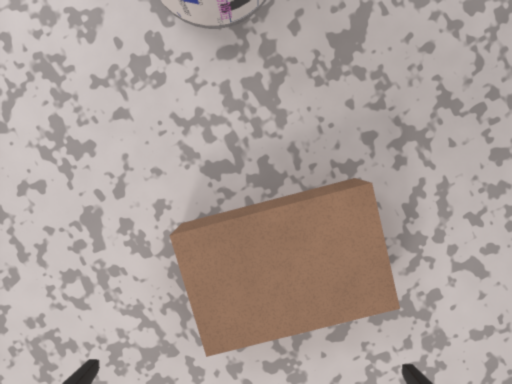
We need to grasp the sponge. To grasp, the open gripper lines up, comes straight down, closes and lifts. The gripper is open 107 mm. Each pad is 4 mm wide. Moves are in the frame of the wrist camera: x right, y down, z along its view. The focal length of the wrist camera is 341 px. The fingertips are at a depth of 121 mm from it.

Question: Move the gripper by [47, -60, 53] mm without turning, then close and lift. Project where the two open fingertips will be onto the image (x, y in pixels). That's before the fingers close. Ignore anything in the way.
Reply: [240, 193] and [449, 197]

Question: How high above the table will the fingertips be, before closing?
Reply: 9 mm

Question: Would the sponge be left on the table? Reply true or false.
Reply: true

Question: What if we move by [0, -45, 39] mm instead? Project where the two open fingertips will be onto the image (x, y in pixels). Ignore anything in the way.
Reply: [138, 226] and [366, 230]

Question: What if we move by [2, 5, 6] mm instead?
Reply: [111, 368] and [399, 372]

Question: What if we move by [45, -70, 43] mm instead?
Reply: [234, 172] and [456, 176]

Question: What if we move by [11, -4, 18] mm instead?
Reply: [147, 332] and [411, 336]

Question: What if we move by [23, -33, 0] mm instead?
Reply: [165, 272] and [466, 276]

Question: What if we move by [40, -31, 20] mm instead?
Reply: [219, 265] and [478, 269]
